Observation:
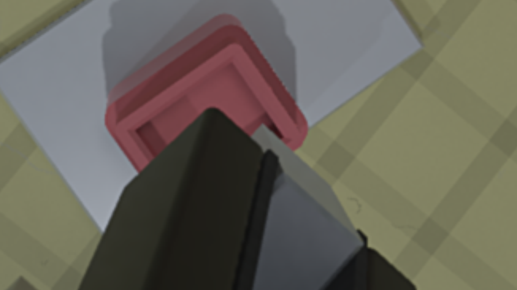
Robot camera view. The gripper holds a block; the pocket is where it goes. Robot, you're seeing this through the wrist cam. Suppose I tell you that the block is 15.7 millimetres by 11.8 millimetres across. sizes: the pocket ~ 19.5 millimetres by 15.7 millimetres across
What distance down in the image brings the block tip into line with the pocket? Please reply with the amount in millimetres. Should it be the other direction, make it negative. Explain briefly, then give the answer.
Tip at [253, 199], pocket at [210, 135]
Gap along the axis ≈ 44.6 mm
Pushed straight in, it lands at [227, 118]
Its miss has a component of 16.4 px up in the image
Scale that way ≈ 5.99 px/mm
Offset = 16.4 / 5.99 = 2.7 mm
So: +2.7
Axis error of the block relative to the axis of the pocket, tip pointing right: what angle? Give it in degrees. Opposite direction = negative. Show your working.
Tip at [253, 199]
20 mm back along its center line: [271, 254]
If it were straight, that would be at [272, 256]
The difference has a component of 1.1 px left
At about 9.2 px/mm, that's 1.1 / 9.2 = 0.1 mm
Its rear end leans asin(0.1 / 20) = 0° that way
So: 0
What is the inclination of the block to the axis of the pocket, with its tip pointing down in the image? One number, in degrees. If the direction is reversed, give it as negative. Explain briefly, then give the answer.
Tip at [253, 199]
20 mm back along its center line: [271, 254]
If it were straight, that would be at [272, 256]
The difference has a component of 1.8 px up in the image
At about 9.2 px/mm, that's 1.8 / 9.2 = 0.2 mm
Its rear end leans asin(0.2 / 20) = 1° that way, so its tip points down in the image
So: +1
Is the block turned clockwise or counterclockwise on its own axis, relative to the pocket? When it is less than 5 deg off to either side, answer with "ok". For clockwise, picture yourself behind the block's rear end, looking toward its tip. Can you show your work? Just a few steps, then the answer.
Across its tip, its midline runs from [214, 243] to [292, 156]
Matched to the pocket, that would run from [206, 234] to [300, 166]
So it's rolled about 13° counterclockwise
So: Counterclockwise
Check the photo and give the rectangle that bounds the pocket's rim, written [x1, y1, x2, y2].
[134, 62, 284, 207]
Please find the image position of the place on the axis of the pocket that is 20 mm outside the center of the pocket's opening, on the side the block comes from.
[218, 168]
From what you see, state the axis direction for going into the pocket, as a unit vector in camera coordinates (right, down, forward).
[-0.14, -0.01, 0.99]
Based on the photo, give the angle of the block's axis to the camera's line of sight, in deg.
17 deg
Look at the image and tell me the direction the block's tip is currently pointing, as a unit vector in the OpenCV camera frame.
[-0.13, 0.00, 0.99]
